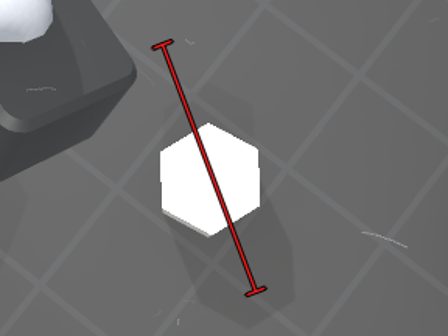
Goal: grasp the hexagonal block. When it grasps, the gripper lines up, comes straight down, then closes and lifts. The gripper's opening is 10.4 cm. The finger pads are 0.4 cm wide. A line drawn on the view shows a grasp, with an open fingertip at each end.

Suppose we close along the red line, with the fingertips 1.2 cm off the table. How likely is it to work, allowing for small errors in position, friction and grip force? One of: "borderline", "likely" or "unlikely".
likely
